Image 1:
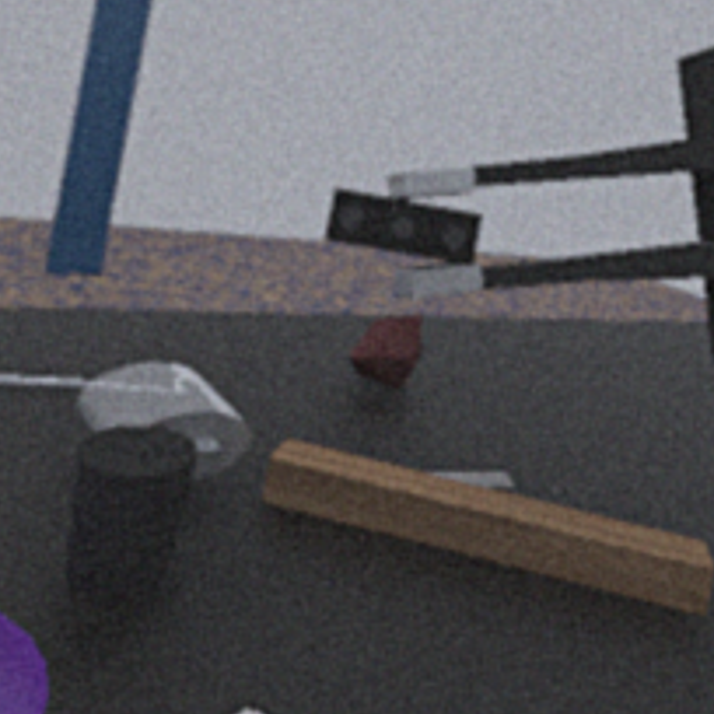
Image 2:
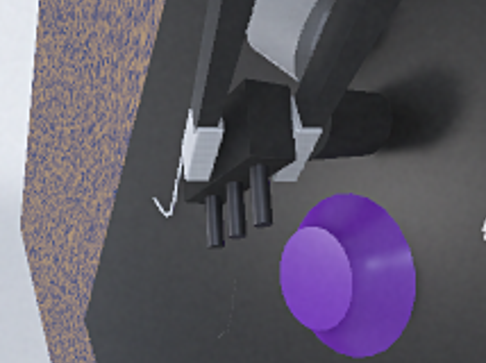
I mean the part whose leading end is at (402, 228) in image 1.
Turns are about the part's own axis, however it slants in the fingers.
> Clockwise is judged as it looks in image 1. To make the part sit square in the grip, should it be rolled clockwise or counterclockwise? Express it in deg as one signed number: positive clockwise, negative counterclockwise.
-14.9
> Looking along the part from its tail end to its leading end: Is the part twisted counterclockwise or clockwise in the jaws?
Counterclockwise
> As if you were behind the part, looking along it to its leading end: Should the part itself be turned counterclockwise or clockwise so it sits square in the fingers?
Clockwise
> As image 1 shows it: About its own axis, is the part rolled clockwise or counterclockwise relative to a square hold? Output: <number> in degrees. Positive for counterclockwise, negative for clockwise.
-14.9
